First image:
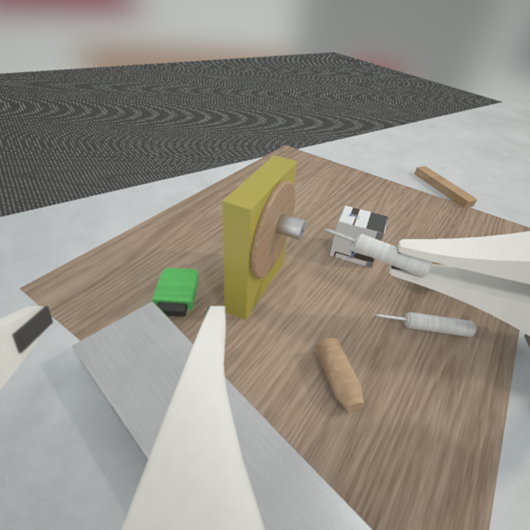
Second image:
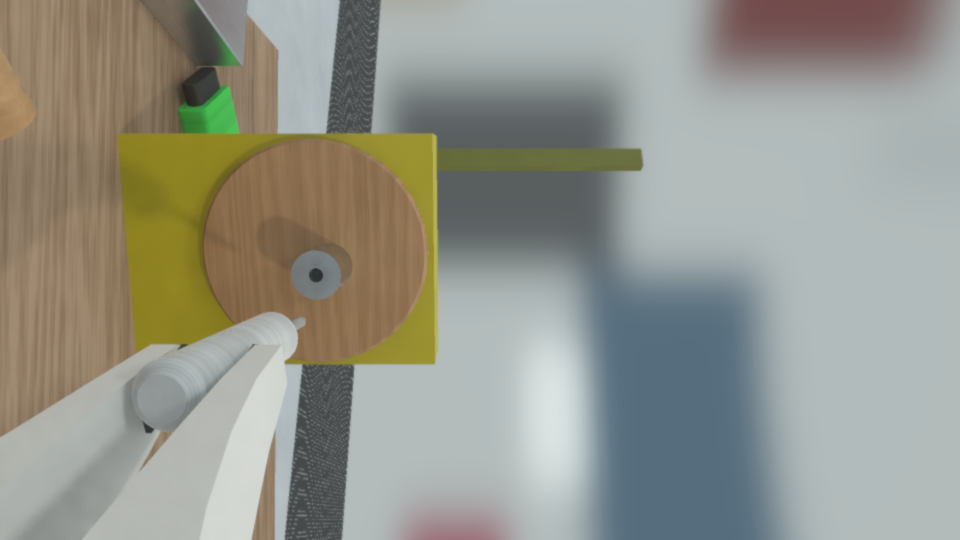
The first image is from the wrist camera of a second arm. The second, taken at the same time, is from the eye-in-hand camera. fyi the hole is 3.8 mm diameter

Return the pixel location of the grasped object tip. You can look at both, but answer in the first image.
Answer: (323, 228)

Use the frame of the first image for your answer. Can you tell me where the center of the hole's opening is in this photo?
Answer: (302, 230)

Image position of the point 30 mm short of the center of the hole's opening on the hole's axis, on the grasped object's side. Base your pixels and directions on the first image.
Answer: (348, 245)

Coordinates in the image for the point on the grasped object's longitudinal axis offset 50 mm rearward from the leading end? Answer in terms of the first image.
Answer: (400, 258)

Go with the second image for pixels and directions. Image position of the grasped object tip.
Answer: (305, 319)

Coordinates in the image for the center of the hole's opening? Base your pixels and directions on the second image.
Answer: (316, 275)

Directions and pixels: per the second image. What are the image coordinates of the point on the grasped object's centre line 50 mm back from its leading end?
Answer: (216, 368)

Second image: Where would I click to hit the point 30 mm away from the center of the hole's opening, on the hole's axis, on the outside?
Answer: (281, 298)

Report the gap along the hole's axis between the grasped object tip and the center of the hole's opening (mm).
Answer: 11.4 mm

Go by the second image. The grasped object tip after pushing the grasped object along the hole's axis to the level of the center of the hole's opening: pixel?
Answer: (316, 309)

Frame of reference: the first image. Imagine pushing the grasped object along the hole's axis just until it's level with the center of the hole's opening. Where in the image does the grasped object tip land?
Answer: (307, 223)

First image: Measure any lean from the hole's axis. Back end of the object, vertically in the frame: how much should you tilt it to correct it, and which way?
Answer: 4°, up

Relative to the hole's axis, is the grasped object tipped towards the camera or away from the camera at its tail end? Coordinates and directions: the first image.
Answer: Towards

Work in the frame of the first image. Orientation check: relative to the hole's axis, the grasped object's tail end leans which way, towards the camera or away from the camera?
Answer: Towards

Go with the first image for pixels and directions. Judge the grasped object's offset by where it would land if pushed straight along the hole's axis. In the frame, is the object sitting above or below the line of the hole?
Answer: Above

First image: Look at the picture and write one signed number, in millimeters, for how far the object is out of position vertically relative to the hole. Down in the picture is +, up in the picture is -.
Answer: -5.1 mm

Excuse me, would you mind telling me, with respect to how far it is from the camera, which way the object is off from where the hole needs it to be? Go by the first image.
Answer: Too far from the camera

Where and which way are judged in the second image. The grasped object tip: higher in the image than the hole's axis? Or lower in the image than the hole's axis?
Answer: Lower
